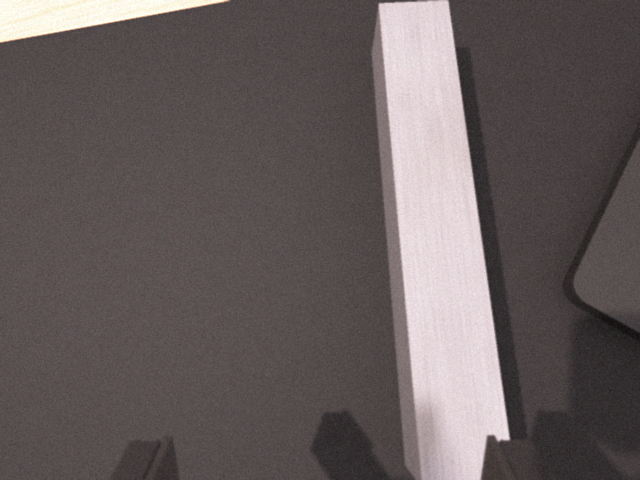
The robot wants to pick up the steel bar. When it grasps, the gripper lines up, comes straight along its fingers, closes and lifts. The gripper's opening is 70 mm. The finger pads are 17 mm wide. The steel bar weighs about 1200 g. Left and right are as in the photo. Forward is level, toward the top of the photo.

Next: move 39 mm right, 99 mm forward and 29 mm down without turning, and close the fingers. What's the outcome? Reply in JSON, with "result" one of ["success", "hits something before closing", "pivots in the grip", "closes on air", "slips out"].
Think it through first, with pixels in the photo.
Open fingertips: [339, 134] and [540, 132]
Their height above the table: 42 mm
Way in: clear.
Between the pads: nothing. They close 7 mm short of it.
Answer: {"result": "closes on air"}
